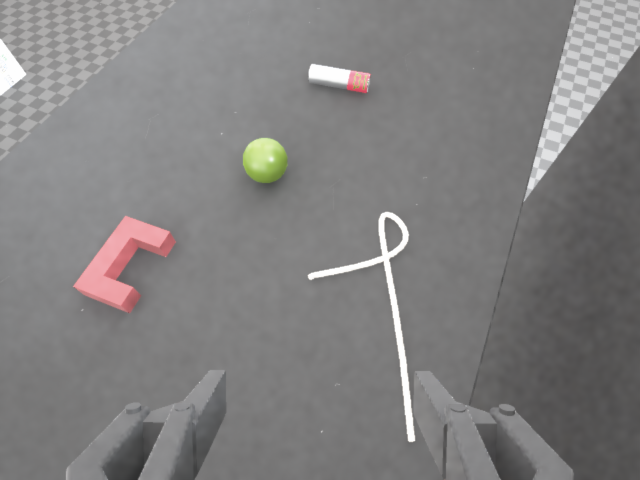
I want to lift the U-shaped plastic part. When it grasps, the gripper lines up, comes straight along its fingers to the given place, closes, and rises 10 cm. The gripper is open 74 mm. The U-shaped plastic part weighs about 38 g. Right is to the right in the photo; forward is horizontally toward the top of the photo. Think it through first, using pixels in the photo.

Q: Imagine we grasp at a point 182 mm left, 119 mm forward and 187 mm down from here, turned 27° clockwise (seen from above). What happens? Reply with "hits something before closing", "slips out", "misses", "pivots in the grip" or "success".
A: Open fingertips: [94, 277] and [156, 311]
Their height above the table: -23 mm
Way in: a finger hits the table at [59, 290].
Answer: hits something before closing
